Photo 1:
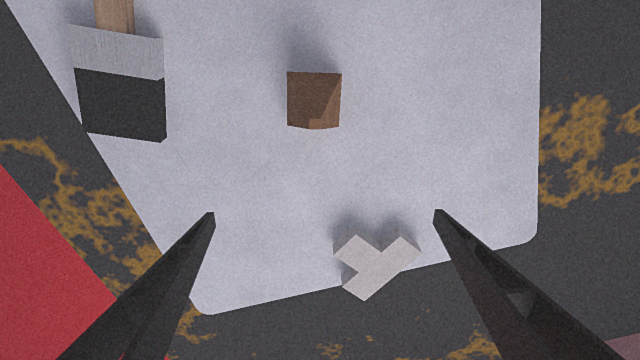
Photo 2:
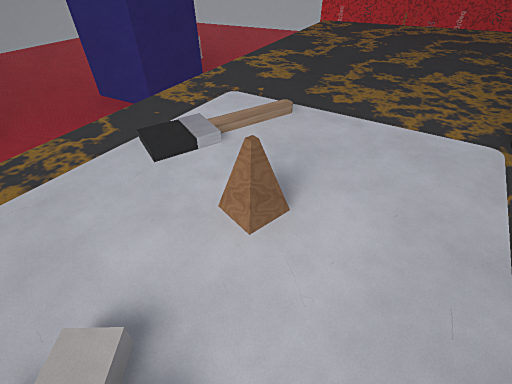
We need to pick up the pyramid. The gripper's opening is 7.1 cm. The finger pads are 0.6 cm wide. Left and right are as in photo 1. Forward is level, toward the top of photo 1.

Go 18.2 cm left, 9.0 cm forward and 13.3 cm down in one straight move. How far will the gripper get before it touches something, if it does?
All the way
